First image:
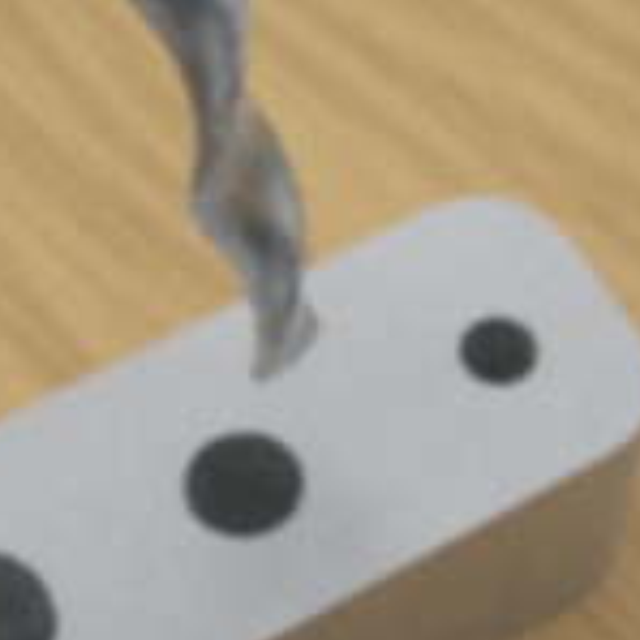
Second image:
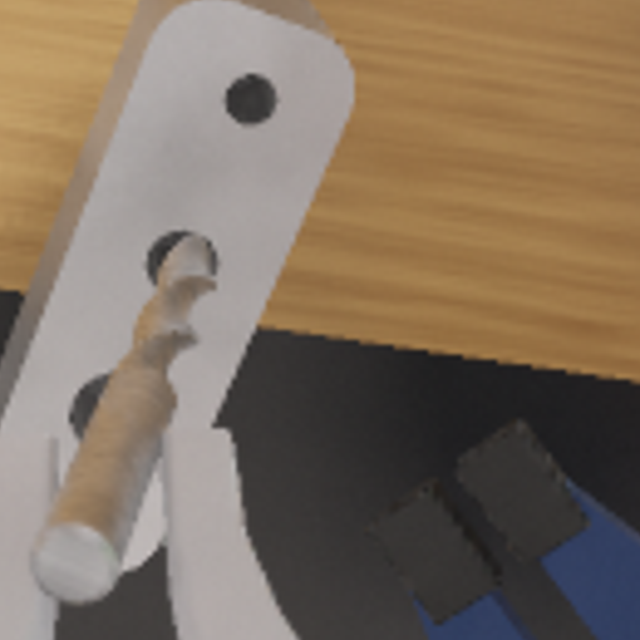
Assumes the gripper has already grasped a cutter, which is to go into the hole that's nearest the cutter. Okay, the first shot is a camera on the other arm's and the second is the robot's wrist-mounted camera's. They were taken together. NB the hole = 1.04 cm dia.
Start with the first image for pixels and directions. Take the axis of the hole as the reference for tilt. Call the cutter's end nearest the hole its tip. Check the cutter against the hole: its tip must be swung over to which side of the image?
Left
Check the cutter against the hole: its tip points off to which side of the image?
Right
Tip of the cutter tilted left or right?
Right
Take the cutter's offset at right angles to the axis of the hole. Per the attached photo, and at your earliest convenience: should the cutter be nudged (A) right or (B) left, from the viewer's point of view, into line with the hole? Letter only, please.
B
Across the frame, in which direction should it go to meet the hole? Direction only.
left
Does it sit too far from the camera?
Yes.
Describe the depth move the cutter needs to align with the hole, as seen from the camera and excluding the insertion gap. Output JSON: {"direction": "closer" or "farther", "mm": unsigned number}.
{"direction": "closer", "mm": 3.4}
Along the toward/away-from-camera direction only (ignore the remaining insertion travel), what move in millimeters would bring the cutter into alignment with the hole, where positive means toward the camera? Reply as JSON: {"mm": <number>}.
{"mm": 3.4}
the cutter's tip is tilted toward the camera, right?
yes
